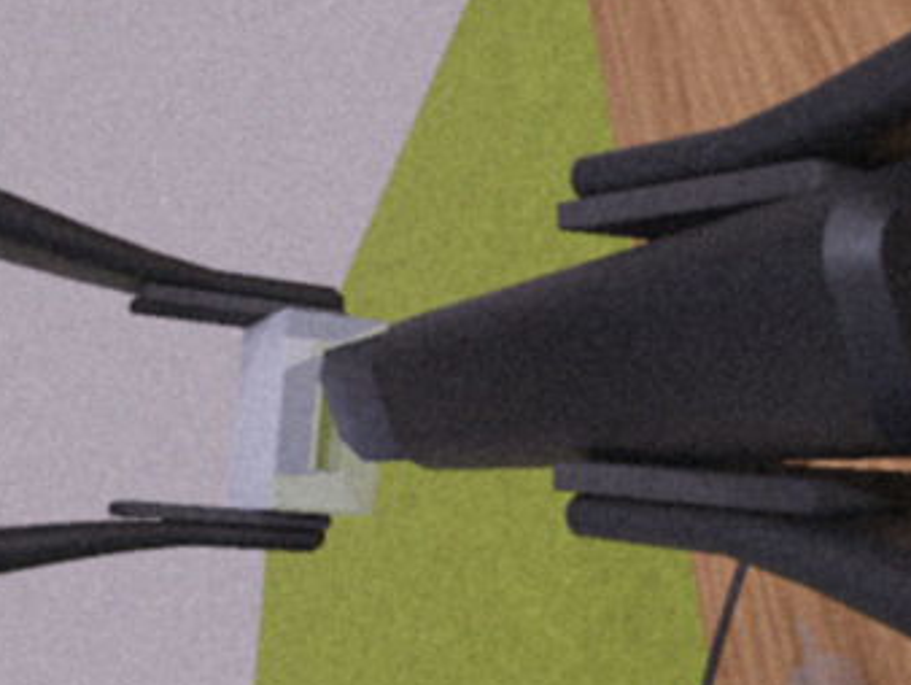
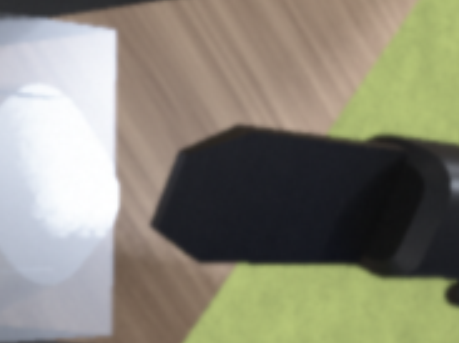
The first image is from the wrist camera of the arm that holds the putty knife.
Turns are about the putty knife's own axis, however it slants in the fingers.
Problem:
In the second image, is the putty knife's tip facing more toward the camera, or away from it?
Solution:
Toward

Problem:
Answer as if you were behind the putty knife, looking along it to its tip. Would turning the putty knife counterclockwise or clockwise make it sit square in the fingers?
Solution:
Clockwise
